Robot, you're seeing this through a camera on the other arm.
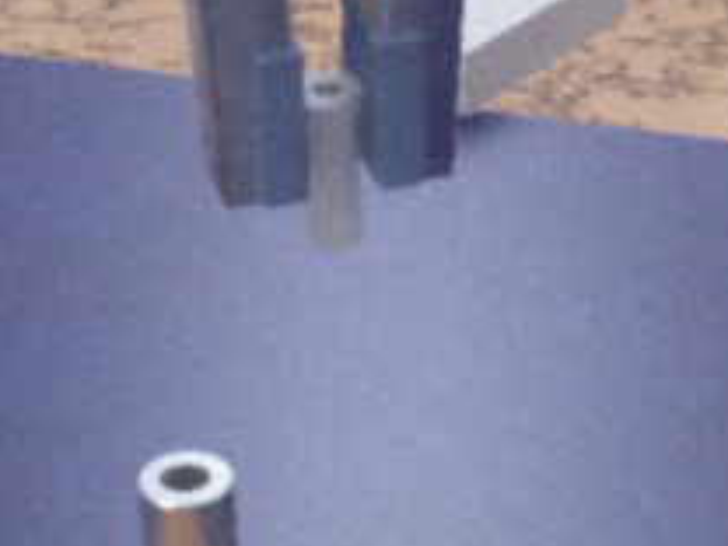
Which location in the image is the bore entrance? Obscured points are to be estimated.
(185, 477)

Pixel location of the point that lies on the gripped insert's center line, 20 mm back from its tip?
(326, 94)

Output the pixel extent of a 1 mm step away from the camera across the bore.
4.2

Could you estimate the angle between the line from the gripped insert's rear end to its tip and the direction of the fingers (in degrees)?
4.2°

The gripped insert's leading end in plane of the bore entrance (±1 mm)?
No

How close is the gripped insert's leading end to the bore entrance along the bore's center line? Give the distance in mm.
30.6 mm

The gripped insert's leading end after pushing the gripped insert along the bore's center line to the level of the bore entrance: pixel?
(341, 438)

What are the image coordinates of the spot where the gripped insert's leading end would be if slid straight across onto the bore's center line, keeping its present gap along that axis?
(171, 273)

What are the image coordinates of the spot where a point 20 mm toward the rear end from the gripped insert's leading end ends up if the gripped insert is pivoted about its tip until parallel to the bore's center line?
(332, 89)

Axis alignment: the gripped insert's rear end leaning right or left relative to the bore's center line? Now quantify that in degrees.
Left, 2.5°

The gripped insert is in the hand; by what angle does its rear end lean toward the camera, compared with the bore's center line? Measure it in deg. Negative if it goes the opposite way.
+3.4

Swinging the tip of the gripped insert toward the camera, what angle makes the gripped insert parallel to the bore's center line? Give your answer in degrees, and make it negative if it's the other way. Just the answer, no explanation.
+3.4

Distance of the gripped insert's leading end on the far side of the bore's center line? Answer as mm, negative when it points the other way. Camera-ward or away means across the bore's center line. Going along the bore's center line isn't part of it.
+7.8

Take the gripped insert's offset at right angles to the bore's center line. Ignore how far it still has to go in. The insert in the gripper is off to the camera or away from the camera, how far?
Away from the camera, 7.8 mm.

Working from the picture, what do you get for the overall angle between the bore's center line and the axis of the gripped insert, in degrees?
4.2°
